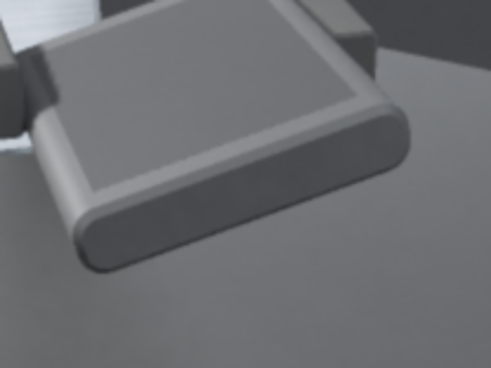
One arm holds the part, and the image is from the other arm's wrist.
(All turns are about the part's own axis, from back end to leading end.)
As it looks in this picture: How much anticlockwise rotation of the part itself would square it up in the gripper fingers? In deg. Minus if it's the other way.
-14
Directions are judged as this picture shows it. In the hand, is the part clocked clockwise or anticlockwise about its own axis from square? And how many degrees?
14° anticlockwise
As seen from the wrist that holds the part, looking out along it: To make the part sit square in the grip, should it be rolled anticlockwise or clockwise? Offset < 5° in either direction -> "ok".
Anticlockwise
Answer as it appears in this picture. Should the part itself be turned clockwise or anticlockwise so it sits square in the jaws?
Clockwise
